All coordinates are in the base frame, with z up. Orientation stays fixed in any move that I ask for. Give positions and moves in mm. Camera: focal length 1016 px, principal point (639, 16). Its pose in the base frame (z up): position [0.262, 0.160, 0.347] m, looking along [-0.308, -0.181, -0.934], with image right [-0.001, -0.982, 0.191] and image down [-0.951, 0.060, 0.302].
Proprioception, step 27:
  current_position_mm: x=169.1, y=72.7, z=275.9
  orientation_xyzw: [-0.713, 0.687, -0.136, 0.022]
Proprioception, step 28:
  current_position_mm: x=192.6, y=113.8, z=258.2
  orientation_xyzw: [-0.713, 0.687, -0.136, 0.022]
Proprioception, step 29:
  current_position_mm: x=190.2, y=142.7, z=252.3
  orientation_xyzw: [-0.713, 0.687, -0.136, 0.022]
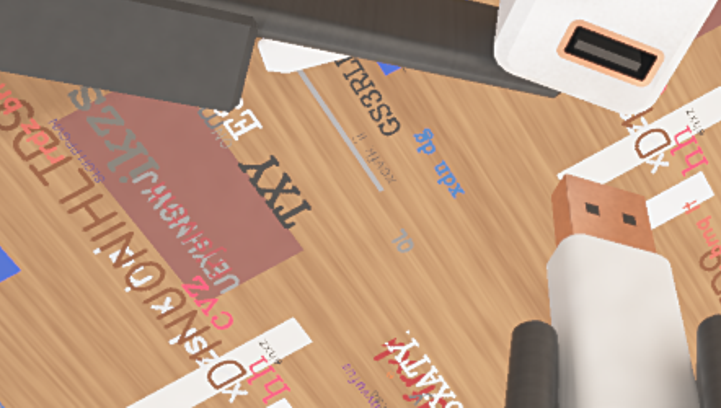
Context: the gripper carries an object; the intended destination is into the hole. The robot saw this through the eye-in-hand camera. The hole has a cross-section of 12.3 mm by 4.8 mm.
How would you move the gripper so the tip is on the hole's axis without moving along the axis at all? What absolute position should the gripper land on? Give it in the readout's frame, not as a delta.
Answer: x=203.3, y=141.1, z=255.7

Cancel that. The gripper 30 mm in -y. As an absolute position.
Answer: x=190.2, y=112.7, z=252.3
